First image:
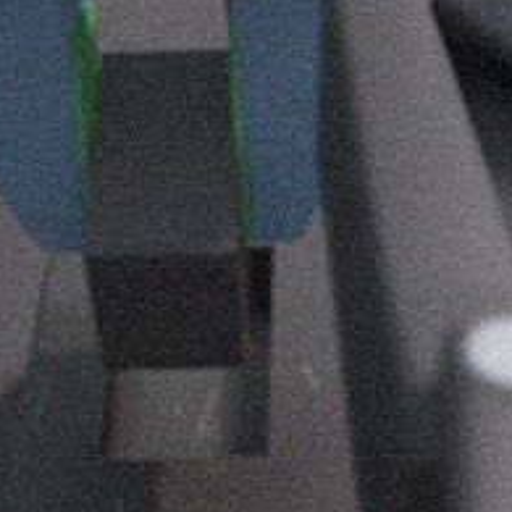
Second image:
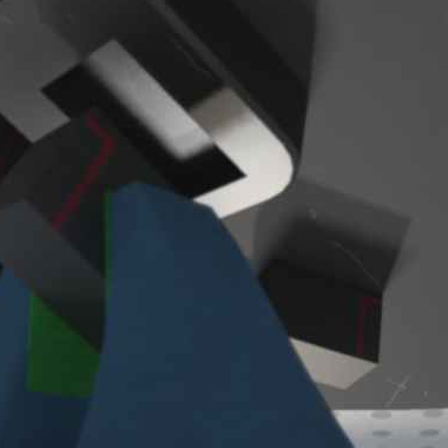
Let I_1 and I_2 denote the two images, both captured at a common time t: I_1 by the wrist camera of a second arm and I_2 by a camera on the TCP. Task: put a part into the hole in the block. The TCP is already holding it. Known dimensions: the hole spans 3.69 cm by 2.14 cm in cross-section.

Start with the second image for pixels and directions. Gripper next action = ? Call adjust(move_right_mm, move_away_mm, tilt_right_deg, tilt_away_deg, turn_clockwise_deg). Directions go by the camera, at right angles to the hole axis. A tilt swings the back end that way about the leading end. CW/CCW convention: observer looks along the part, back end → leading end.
adjust(-1.5, -0.9, 6, 1, 1)
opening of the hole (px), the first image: [191, 346]
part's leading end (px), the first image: [179, 263]
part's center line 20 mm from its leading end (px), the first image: [166, 159]
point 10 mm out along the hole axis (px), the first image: [182, 294]
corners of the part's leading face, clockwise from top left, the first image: [120, 169], [249, 165], [246, 368], [103, 371]
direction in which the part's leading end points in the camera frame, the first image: [0.08, 0.71, 0.70]
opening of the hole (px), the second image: [143, 134]
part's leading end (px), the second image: [127, 193]
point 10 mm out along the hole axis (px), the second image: [127, 171]
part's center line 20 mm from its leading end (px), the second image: [75, 278]
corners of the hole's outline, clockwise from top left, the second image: [38, 90], [113, 38], [248, 176], [166, 210]
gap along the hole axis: 13.8 mm
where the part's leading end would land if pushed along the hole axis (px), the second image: [149, 140]
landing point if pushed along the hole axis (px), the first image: [192, 337]
